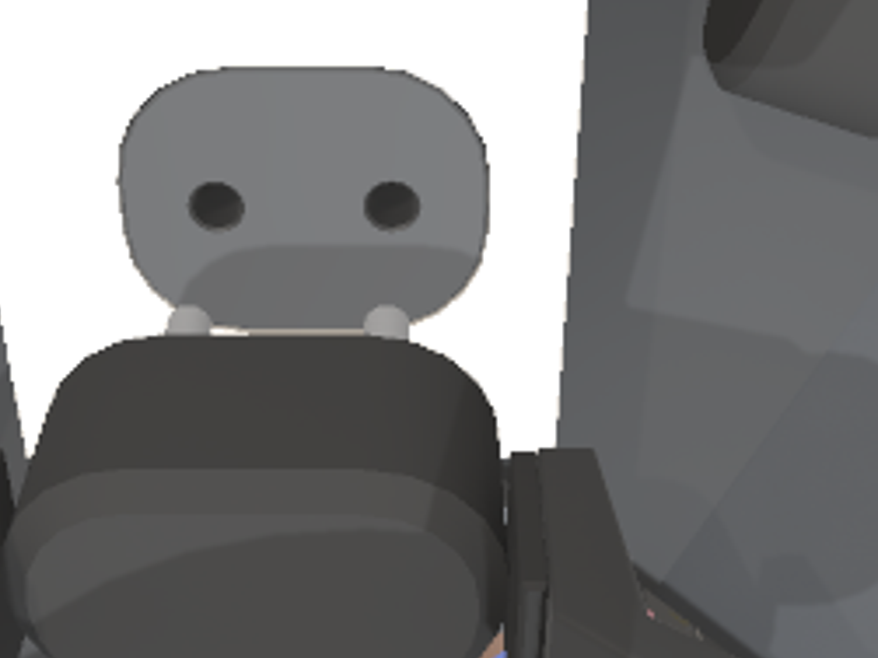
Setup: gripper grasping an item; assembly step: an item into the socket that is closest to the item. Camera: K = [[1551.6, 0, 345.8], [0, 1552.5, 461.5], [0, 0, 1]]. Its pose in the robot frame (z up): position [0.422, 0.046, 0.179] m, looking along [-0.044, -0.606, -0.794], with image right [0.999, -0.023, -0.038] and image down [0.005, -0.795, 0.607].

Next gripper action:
It's lined up and straight, so slide it straight in.

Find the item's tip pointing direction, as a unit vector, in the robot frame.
[0.00, 0.00, -1.00]

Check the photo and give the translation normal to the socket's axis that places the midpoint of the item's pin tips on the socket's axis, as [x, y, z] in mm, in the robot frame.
[0.1, 0.2, 0.0]

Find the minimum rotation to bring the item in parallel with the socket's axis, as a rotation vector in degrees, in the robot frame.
[0, 0, 0]

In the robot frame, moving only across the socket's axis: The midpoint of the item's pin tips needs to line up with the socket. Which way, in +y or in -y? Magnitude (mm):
0 mm

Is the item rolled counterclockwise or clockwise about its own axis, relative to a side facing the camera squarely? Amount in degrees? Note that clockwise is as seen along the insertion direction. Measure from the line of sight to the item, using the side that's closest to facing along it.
counterclockwise, 9°
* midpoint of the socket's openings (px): (303, 207)
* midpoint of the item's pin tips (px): (288, 322)
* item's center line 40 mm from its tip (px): (252, 604)
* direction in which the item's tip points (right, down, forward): [0.04, -0.61, 0.79]
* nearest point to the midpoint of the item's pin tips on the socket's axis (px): (289, 320)
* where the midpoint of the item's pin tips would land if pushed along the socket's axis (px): (302, 208)
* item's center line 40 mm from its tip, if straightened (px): (252, 604)
